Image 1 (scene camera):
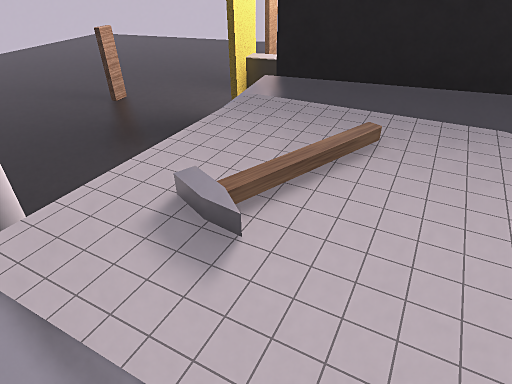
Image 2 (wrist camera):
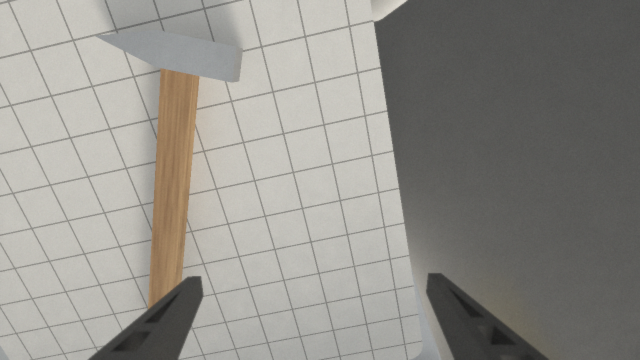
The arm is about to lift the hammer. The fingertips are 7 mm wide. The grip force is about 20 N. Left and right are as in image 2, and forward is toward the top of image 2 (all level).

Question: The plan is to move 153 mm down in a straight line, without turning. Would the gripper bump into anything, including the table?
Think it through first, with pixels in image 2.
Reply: Path of the gripper's tip: [315, 284] to [314, 160]
Height above the table: 189 mm to 36 mm
Nothing is in the way.
Answer: No.
